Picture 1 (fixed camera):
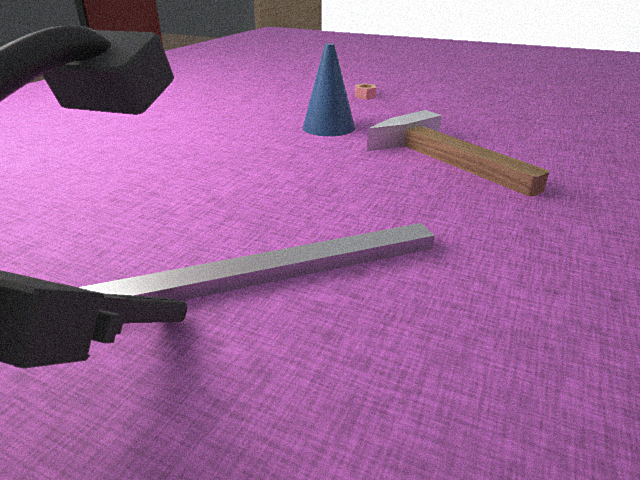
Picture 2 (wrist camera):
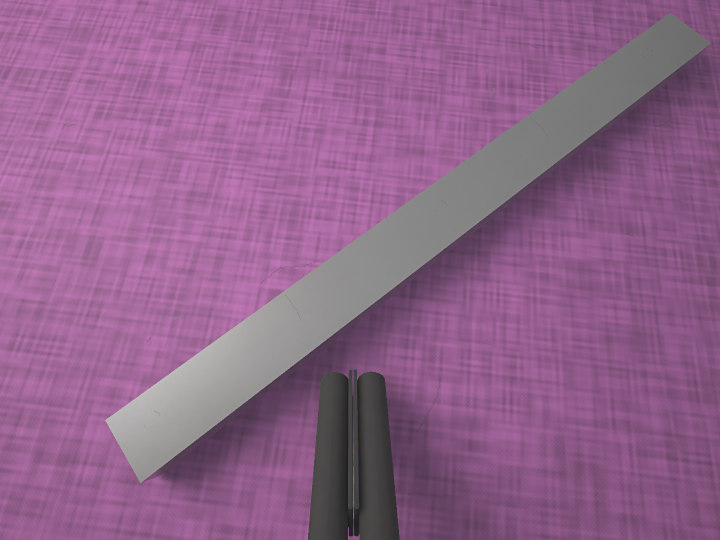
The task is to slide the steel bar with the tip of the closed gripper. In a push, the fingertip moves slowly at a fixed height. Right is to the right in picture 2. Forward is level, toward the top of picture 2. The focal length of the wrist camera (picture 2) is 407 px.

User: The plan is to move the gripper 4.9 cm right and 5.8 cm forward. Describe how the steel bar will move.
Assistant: It slides along with almost no turn.

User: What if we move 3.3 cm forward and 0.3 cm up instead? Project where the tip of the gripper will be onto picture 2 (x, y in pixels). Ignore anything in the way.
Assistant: (353, 282)

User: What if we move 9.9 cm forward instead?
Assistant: (354, 126)
